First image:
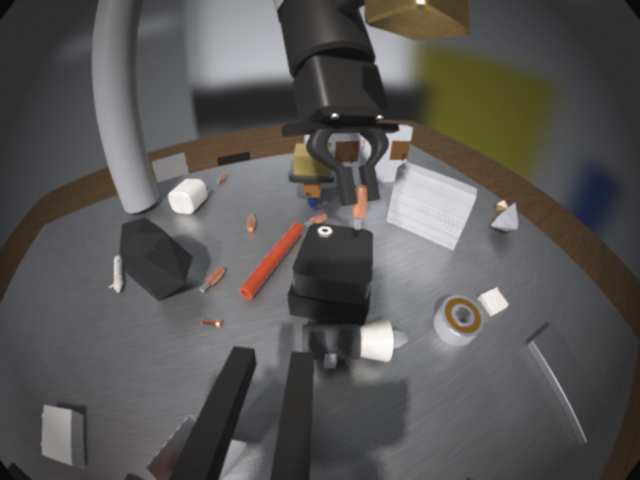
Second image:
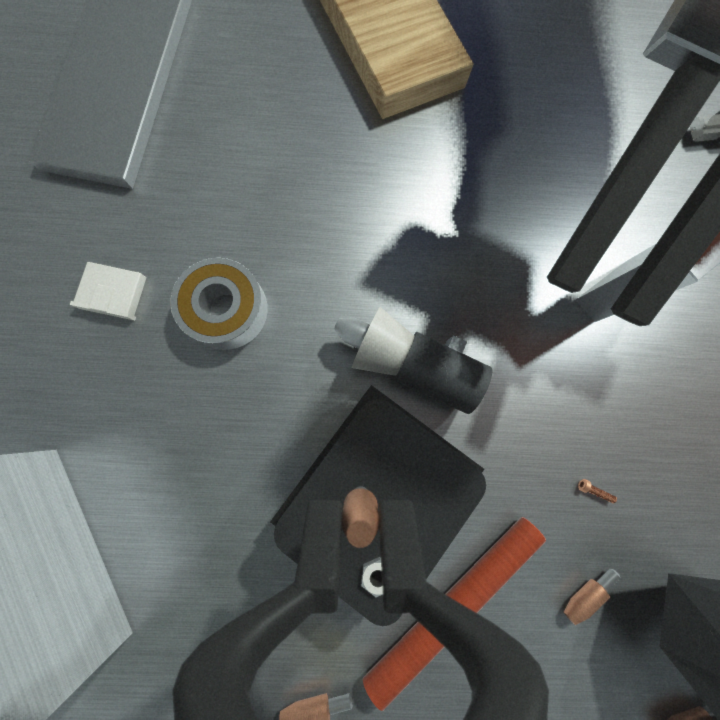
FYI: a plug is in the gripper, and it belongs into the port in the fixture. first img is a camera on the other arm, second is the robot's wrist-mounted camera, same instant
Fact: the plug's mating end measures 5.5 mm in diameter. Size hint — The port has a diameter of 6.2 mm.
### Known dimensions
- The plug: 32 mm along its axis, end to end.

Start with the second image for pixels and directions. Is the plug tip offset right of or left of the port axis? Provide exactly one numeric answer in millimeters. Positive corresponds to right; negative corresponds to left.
-4
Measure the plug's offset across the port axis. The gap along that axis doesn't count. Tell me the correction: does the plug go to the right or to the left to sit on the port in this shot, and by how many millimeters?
To the right, 4 millimeters
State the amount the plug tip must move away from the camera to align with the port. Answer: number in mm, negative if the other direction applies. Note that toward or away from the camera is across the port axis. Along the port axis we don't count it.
+36
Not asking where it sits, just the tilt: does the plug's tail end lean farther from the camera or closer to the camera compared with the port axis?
Farther
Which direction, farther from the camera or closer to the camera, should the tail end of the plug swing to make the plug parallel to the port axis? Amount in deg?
3° closer
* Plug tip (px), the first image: x=357, y=228
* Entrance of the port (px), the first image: x=325, y=230
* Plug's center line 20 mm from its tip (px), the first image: x=359, y=203
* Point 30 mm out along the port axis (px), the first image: x=326, y=199
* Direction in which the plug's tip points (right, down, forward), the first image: [-0.02, 0.83, 0.55]
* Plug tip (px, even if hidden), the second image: x=360, y=494
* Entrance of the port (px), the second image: x=377, y=578
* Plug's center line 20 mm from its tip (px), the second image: x=360, y=516
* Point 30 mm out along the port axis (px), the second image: x=382, y=626
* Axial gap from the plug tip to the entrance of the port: 22 mm
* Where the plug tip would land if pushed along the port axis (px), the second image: x=360, y=480
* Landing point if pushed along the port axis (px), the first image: x=353, y=252
